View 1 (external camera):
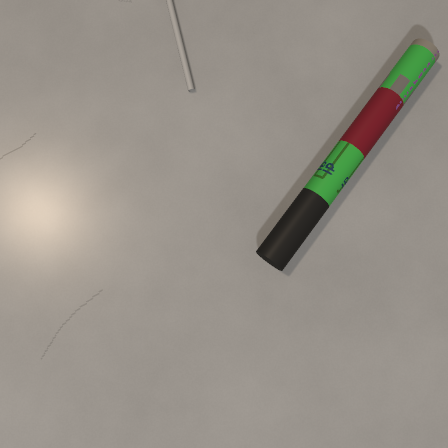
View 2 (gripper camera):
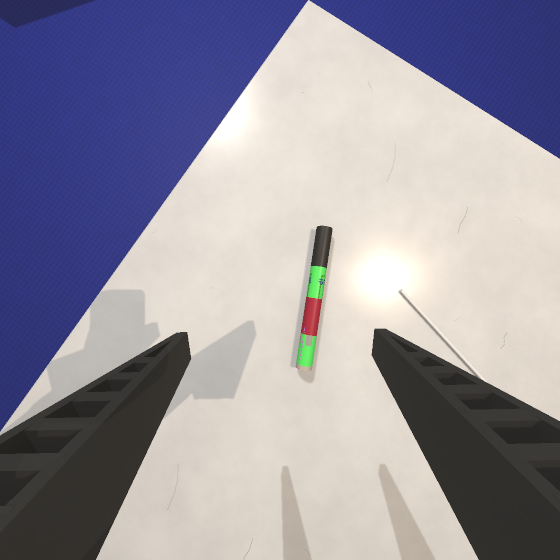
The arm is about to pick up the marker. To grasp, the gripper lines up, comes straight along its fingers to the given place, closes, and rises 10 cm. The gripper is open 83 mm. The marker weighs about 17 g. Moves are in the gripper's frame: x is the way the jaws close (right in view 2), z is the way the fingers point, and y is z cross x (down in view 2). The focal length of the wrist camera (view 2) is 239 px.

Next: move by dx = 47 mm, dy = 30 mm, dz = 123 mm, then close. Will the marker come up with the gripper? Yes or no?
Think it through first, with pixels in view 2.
Open fingertips: [285, 301] and [370, 300]
Their height above the table: 11 mm
Way in: clear.
The fingers overlap it by 8 mm from their tips.
Width at the pads: 15 mm
Once gripped, the pads press on it head-on.
Weight: about 17 g
Center of mass: [314, 296]
The pads can hold that.
Answer: Yes

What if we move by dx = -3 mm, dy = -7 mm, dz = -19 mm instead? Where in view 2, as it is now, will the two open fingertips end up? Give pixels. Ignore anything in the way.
[159, 357] and [384, 352]

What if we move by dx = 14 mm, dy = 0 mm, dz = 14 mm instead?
[227, 329] and [390, 326]

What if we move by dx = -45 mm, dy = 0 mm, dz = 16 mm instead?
[113, 329] and [273, 326]

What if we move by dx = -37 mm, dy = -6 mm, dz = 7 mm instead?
[114, 327] and [290, 324]

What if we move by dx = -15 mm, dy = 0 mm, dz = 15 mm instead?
[170, 329] and [332, 326]

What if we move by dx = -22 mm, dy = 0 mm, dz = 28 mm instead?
[168, 318] and [315, 315]
